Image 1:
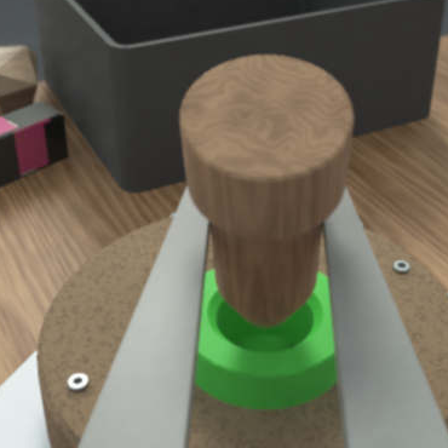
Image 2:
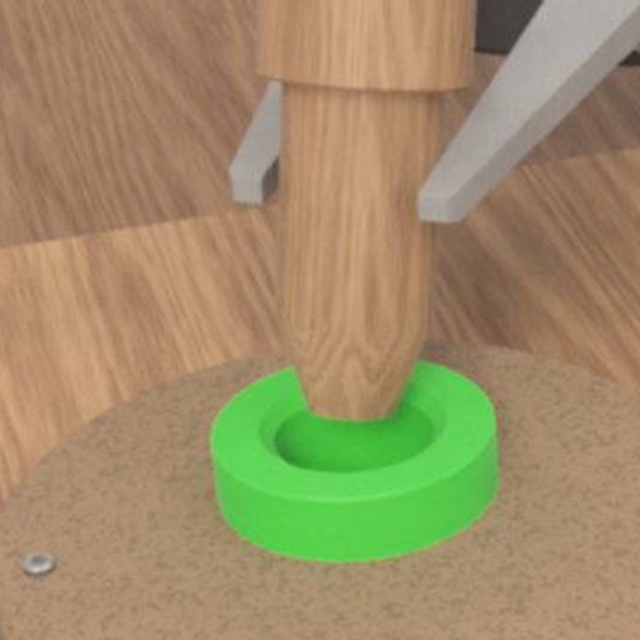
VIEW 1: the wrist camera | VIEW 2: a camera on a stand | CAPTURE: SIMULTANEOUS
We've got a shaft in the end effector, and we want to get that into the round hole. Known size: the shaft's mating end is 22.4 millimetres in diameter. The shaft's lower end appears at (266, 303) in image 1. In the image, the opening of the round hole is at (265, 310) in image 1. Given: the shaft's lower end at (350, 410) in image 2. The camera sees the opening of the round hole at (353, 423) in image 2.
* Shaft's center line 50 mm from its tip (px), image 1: (266, 164)
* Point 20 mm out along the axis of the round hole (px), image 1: (267, 241)
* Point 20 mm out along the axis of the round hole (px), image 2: (341, 299)
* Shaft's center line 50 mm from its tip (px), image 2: (364, 55)
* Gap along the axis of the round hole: 2 mm
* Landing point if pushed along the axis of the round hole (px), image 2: (352, 423)
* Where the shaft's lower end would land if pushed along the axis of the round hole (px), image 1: (265, 310)
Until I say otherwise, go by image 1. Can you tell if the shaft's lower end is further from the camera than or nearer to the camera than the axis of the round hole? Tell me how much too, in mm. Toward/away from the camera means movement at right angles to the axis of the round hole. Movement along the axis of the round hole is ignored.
0 mm
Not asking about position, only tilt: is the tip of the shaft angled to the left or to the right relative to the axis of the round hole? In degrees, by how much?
Right, 1 degree
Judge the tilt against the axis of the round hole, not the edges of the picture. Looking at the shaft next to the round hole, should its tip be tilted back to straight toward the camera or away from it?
Its tip should be tilted back toward the camera.
